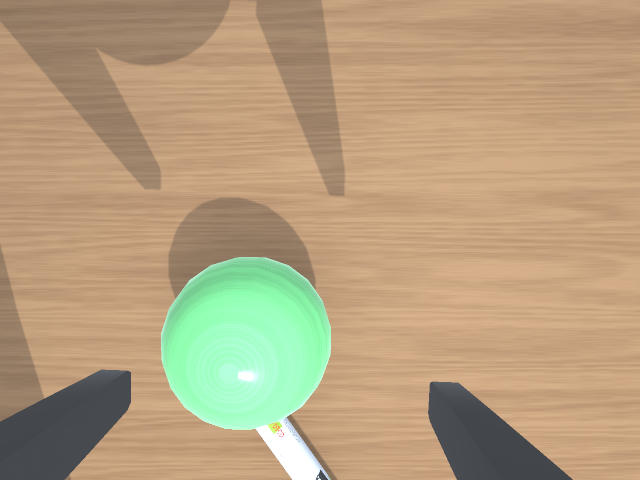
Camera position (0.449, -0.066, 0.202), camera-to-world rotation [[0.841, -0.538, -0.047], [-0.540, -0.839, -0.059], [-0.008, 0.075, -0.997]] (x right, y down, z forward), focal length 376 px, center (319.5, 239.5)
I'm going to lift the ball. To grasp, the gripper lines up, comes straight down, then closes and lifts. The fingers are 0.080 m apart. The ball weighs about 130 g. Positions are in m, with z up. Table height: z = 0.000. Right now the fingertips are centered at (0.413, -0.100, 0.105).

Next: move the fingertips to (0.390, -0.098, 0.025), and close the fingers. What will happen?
It's held firmly, and lifts cleanly.

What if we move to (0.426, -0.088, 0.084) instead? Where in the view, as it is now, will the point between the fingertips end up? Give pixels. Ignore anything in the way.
(301, 308)

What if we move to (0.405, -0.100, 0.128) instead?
(232, 466)
